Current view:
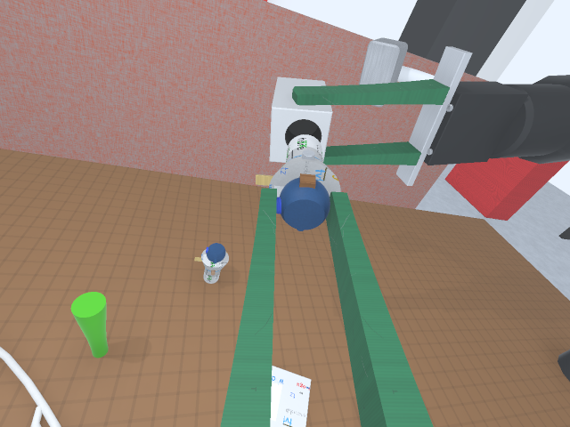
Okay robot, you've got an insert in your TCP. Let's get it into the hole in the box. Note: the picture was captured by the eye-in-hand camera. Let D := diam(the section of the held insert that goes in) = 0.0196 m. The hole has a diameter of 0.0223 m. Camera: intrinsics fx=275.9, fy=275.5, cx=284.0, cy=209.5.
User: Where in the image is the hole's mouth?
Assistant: (303, 137)
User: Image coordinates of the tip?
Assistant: (304, 149)
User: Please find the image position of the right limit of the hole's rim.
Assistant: (320, 136)
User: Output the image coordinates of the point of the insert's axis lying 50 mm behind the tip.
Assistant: (304, 205)
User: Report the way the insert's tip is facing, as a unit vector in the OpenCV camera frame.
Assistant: [0.06, -0.65, 0.76]
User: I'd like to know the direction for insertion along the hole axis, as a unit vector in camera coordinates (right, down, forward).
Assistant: [0.04, -0.65, 0.76]
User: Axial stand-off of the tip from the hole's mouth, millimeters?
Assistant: 21.7 mm
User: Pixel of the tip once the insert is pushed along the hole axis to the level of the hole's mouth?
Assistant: (303, 133)
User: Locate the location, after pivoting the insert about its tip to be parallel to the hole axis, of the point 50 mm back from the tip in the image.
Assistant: (306, 205)
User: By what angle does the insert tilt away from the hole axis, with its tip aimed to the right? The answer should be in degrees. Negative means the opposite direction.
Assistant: 1
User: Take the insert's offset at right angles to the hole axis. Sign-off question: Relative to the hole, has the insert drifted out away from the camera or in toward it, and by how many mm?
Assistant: In toward the camera, 2.6 mm
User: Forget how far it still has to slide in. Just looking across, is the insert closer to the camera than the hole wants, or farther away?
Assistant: closer
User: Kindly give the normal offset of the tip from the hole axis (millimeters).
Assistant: 2.7 mm
